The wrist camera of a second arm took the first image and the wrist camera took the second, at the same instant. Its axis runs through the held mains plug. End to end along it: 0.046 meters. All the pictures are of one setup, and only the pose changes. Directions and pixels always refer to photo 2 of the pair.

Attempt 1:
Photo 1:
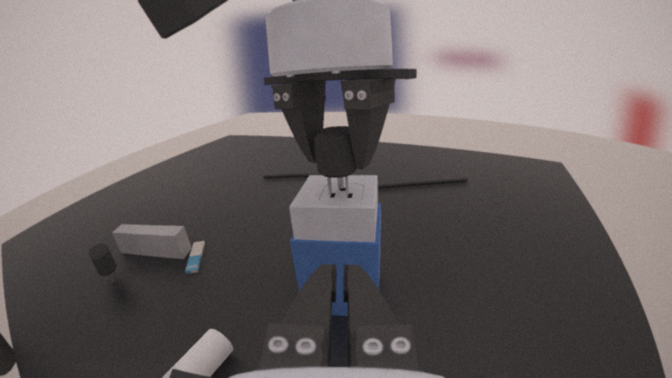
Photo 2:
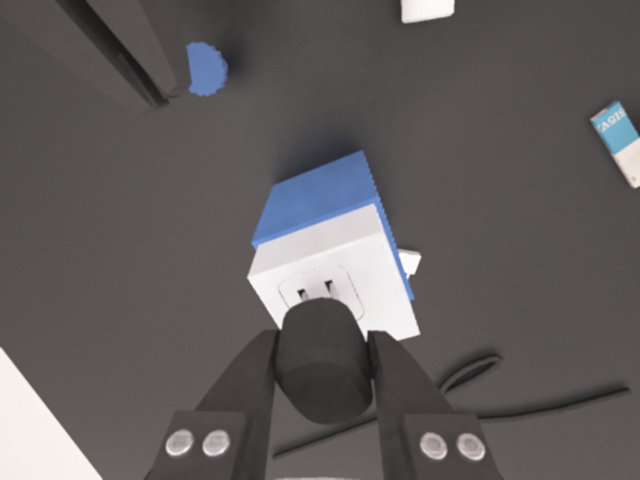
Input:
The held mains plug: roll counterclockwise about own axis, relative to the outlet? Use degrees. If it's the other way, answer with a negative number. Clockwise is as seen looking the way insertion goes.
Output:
0.8

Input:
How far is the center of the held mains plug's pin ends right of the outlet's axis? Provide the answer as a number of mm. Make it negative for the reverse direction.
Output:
1

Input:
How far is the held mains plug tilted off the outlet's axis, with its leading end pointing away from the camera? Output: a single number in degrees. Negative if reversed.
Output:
0.0

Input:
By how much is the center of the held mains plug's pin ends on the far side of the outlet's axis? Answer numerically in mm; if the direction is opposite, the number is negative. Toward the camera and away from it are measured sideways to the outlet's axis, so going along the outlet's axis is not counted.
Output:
-1

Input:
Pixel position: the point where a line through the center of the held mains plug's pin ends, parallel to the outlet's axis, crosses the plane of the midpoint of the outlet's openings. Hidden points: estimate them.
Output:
[325, 299]

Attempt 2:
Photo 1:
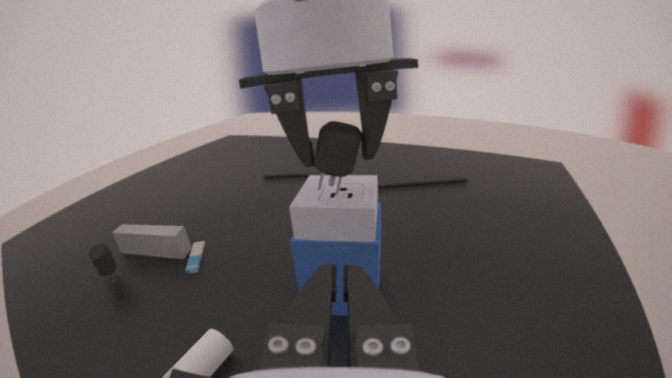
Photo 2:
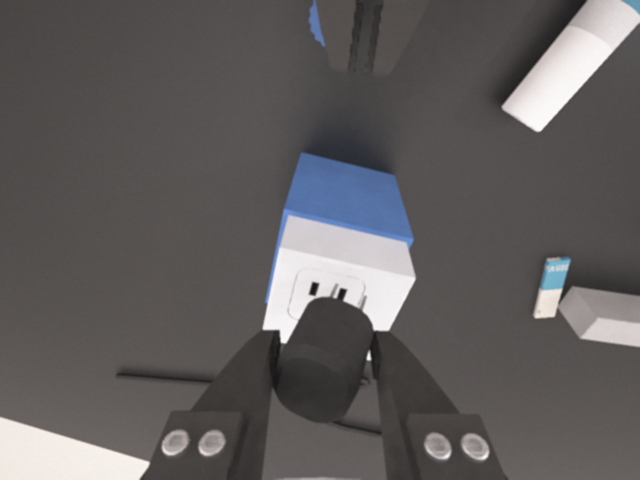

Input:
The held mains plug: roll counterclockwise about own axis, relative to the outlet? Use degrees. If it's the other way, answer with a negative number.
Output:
-0.5

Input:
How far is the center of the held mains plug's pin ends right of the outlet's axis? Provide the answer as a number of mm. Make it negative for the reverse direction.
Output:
9

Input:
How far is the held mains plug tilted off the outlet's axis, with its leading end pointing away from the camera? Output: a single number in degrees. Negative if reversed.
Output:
3.7

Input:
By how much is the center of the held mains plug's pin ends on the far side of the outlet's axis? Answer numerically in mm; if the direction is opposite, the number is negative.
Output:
-5

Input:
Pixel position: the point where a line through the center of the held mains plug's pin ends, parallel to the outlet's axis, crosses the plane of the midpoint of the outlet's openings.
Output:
[346, 292]
